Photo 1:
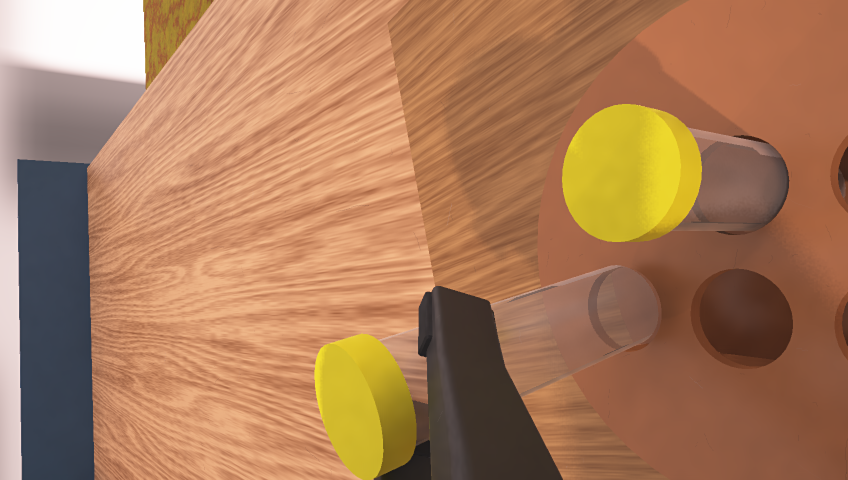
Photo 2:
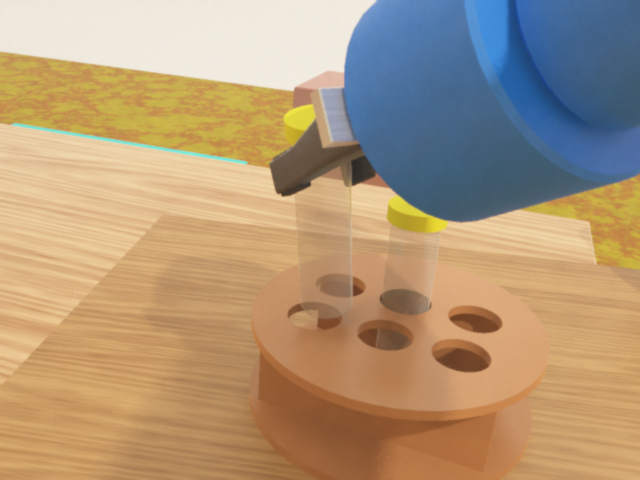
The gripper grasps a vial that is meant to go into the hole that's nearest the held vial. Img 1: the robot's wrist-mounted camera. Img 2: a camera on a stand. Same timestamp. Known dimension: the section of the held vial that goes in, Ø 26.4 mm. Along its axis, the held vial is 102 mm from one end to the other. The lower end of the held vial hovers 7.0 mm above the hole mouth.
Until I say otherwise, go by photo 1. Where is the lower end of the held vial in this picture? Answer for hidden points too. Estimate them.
x=623, y=304

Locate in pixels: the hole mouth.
x=622, y=309

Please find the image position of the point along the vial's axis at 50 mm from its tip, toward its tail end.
x=512, y=347

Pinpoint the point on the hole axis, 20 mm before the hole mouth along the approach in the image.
x=585, y=313

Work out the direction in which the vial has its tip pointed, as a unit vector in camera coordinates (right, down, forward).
[0.81, -0.18, 0.56]

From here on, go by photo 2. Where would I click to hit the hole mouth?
x=314, y=315

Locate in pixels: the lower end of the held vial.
x=326, y=304

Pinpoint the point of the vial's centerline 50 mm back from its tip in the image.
x=324, y=220

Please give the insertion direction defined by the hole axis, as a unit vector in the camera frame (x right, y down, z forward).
[-0.07, 0.91, 0.40]

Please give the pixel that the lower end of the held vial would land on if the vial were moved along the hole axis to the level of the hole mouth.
x=325, y=315

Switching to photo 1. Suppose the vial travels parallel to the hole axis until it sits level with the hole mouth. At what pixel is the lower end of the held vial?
x=636, y=302

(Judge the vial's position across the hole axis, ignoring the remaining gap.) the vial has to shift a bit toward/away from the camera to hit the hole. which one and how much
away, 5.6 mm

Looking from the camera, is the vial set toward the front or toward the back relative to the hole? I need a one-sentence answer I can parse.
It is set toward the front.

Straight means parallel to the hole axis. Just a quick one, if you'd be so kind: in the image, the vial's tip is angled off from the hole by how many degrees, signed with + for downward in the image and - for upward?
-9°

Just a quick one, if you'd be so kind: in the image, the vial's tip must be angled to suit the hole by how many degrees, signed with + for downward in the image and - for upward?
+9°

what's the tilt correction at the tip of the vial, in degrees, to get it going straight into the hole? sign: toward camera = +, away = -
-4°

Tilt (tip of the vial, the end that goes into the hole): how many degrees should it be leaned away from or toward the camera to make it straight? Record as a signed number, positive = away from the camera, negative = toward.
4°

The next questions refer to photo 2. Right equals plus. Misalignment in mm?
5.7 mm

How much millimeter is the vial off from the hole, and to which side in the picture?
5.7 mm to the right
